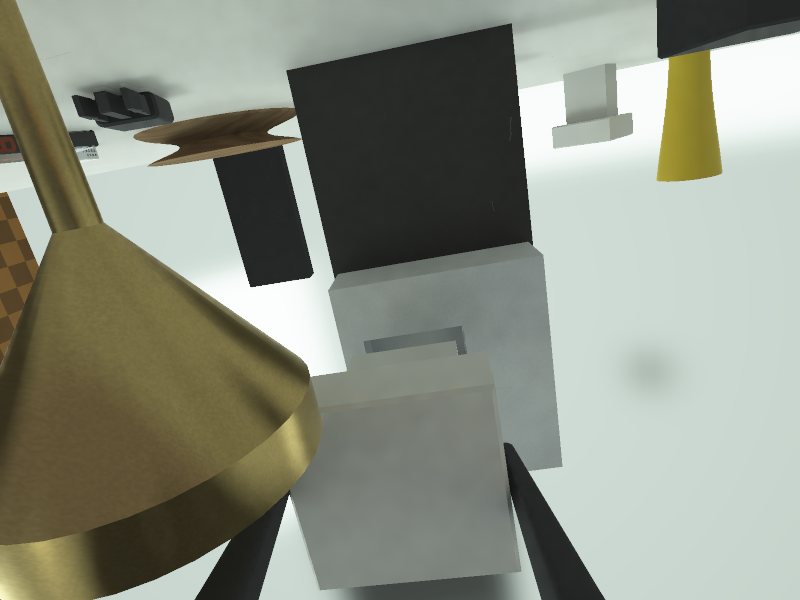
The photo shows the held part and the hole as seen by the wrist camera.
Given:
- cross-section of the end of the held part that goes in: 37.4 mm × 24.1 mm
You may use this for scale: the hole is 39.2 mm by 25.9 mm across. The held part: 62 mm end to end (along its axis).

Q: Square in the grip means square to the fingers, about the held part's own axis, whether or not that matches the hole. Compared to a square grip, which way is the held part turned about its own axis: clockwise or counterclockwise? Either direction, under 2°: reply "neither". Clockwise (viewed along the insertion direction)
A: Counterclockwise
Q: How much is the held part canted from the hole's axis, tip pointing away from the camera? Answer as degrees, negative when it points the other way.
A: 1
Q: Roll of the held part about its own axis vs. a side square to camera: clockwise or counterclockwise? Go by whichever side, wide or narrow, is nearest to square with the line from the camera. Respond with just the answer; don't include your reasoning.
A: Counterclockwise
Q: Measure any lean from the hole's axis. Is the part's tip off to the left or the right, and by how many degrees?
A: The right, 2°
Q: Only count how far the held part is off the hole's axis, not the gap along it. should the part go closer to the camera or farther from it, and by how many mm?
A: farther from the camera, 2.0 mm
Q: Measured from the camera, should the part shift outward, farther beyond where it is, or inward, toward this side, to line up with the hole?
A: Outward
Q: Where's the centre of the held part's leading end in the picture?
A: (409, 378)
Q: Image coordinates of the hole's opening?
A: (418, 363)
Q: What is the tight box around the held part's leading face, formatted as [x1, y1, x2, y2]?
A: [352, 340, 465, 414]
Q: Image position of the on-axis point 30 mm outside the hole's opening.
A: (418, 402)
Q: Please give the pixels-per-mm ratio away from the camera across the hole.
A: 2.3
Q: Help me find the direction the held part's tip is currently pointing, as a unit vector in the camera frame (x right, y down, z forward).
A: [0.06, -0.30, 0.95]
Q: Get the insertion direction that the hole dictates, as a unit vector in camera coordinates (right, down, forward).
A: [0.03, -0.31, 0.95]
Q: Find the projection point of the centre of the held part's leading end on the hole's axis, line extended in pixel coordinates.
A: (418, 383)
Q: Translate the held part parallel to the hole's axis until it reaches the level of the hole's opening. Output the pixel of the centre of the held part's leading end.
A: (409, 358)
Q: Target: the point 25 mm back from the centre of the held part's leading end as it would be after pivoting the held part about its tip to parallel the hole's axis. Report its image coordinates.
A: (408, 416)
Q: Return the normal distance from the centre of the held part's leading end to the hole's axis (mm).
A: 3.9
